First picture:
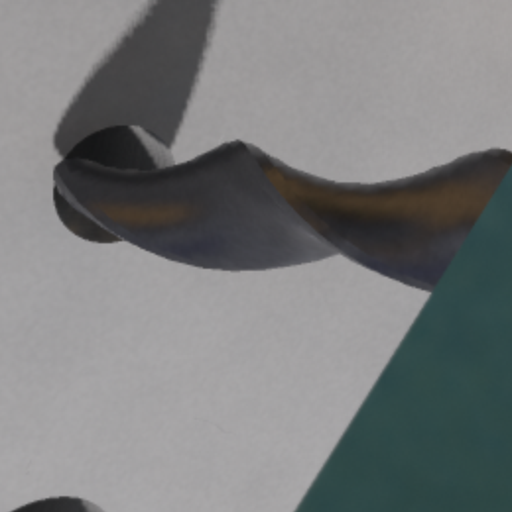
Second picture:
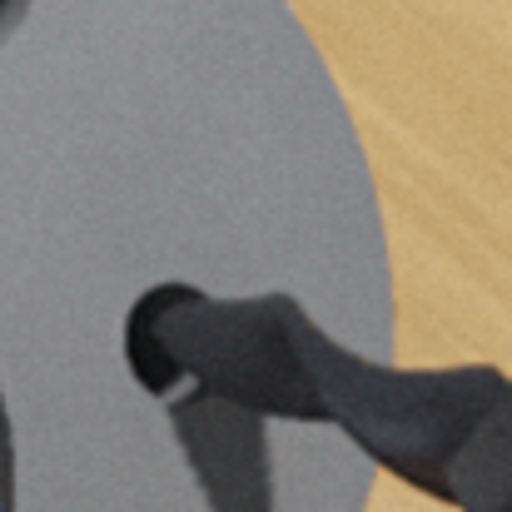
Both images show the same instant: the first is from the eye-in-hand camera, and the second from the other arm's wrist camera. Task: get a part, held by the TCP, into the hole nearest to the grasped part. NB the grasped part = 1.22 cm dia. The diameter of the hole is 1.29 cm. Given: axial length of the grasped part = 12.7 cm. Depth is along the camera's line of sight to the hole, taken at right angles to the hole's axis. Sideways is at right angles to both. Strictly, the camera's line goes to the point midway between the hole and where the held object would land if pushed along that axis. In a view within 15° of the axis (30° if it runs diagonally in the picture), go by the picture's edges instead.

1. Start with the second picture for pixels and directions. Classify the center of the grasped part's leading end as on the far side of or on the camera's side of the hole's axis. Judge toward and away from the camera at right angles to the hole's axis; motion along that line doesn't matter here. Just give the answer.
far side
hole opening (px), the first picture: [117, 184]
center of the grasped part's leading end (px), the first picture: [103, 195]
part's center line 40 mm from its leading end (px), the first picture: [395, 217]
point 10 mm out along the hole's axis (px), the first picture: [162, 216]
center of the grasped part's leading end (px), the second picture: [204, 324]
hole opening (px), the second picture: [178, 342]
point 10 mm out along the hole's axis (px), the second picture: [227, 333]
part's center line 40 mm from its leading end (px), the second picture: [448, 425]
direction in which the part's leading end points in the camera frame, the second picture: [-0.41, -0.31, 0.86]
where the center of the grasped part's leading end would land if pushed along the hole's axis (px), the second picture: [192, 327]
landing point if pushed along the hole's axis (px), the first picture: [92, 187]
